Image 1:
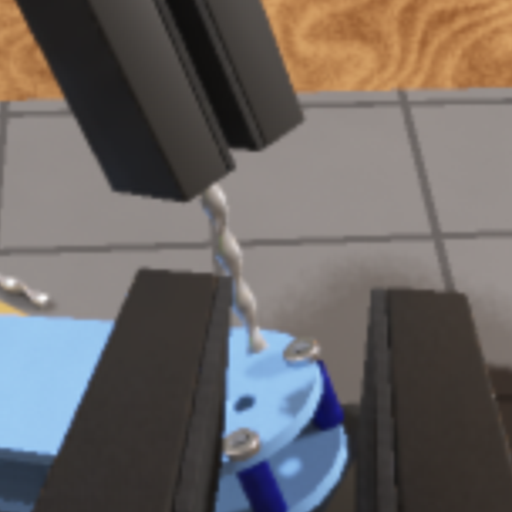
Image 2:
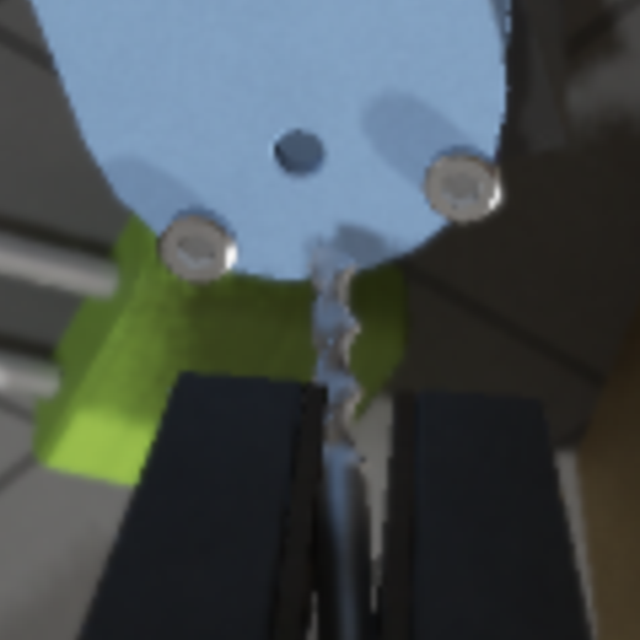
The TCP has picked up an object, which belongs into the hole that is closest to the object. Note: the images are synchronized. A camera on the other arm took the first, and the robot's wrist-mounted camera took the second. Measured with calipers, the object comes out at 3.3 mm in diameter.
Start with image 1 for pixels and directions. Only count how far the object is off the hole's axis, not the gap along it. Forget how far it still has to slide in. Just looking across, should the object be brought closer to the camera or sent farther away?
farther away
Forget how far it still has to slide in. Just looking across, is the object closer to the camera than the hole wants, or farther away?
closer
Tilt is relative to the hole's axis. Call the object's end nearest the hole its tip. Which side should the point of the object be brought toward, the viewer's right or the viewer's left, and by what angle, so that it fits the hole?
The viewer's right, 5°
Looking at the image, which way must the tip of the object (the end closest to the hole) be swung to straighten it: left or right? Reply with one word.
right
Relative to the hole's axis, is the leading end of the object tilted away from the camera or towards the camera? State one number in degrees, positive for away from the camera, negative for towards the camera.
-3
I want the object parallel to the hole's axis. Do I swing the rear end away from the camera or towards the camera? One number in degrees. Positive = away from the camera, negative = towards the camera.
-3
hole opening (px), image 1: (242, 402)
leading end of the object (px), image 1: (257, 350)
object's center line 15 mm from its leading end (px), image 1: (230, 261)
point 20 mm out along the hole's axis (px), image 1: (197, 296)
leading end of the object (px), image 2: (333, 258)
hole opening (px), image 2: (298, 154)
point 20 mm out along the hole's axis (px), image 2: (269, 285)
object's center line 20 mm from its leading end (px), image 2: (338, 408)
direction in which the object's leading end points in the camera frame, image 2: [-0.07, -0.47, 0.88]
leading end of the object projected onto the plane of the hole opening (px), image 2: (343, 203)
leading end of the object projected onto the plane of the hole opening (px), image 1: (275, 395)
